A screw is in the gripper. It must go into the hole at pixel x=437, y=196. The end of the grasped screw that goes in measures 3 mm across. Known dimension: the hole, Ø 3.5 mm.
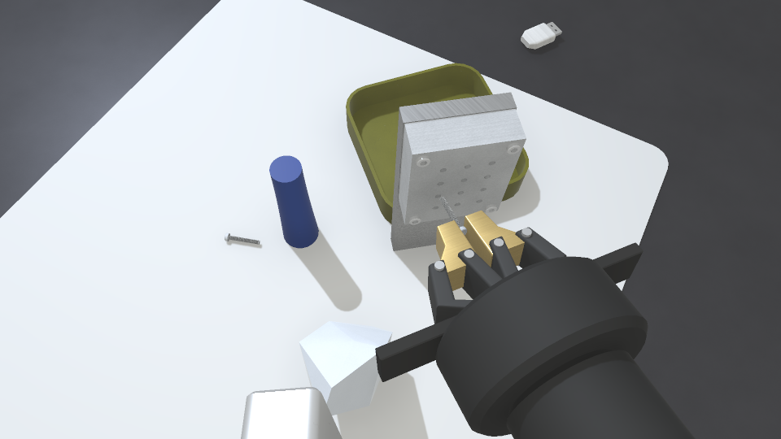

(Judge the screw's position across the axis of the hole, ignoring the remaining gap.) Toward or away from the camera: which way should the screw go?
Away from the camera
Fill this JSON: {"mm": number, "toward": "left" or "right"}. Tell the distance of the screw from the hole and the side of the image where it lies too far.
{"mm": 1.8, "toward": "right"}
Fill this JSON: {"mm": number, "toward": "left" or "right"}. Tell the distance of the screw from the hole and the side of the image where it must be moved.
{"mm": 1.8, "toward": "left"}
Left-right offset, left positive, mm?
-1.8 mm
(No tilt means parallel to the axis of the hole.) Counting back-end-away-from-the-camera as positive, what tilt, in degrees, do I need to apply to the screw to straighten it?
8 degrees
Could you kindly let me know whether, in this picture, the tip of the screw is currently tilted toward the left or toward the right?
The tip is tilted toward the left.
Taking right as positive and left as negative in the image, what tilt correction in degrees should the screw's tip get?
12°
